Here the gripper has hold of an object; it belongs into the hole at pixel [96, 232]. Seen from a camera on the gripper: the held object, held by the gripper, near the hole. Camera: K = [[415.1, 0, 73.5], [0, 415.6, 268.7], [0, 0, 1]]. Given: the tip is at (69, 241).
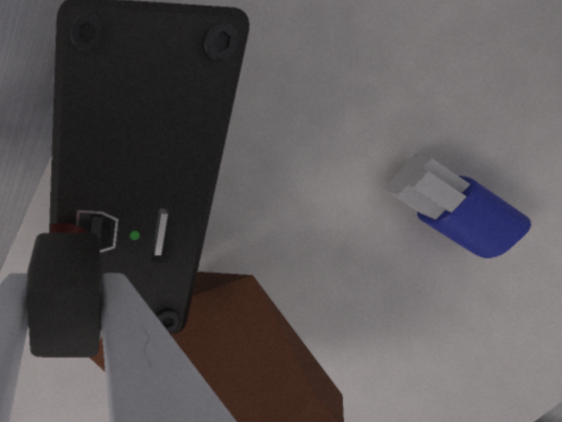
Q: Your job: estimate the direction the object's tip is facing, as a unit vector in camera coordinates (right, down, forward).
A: [0.01, -0.44, 0.90]
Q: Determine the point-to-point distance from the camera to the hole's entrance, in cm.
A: 9.0 cm
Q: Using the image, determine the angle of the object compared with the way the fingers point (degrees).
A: 0
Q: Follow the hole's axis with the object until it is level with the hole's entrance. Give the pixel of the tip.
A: (69, 238)
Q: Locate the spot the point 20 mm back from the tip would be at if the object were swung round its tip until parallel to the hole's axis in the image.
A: (66, 286)
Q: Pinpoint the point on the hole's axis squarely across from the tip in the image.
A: (96, 235)
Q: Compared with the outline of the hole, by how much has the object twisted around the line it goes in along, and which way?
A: Anticlockwise, 4°.
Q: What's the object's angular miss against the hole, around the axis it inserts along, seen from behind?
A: 4 degrees counterclockwise
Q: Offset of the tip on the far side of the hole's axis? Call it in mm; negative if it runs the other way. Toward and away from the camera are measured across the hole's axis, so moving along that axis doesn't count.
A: 1.2
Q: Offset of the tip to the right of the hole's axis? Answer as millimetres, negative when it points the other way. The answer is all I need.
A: -5.8
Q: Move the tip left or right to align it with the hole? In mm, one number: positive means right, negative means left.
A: 5.8
